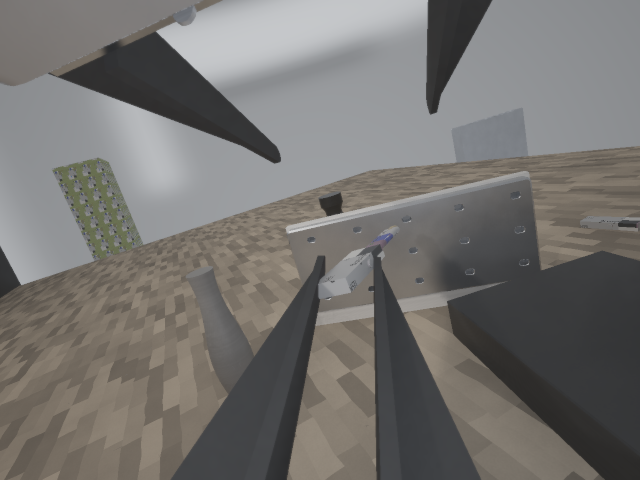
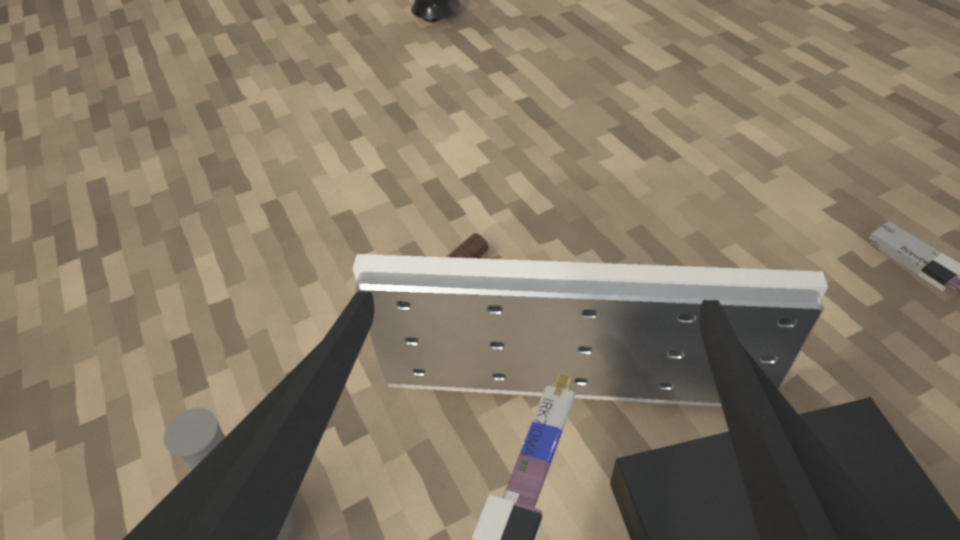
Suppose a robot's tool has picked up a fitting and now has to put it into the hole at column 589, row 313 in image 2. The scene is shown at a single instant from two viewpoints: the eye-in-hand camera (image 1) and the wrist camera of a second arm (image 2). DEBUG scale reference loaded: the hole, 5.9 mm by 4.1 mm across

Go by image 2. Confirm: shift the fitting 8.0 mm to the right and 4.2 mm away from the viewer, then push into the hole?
Not yet. Tilt the fitting's rear end 16 deg to the right and 5 deg away from the viewer, pivoting on its tip. Turn it 8 deg clockwise, as seen from its rear end. Then make that move, and slide it straight in.
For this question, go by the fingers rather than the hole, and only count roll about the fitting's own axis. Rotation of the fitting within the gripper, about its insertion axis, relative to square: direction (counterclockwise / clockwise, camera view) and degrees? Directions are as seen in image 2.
counterclockwise, 23°
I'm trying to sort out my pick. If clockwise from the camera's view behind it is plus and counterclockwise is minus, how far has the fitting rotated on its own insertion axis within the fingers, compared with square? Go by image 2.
-23°
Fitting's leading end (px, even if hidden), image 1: (394, 228)
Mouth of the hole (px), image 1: (406, 219)
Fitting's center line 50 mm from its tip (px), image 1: (367, 254)
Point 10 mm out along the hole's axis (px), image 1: (407, 222)
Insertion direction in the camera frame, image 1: [0.17, -0.30, 0.94]
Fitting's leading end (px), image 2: (566, 376)
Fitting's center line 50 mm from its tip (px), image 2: (514, 513)
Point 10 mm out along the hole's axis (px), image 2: (589, 336)
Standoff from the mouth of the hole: 29.2 mm
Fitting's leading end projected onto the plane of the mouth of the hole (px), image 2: (567, 306)
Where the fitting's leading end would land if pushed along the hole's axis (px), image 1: (393, 216)
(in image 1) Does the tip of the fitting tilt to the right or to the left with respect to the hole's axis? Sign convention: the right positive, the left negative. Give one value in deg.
17
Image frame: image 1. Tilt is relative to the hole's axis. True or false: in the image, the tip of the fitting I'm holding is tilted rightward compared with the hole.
True
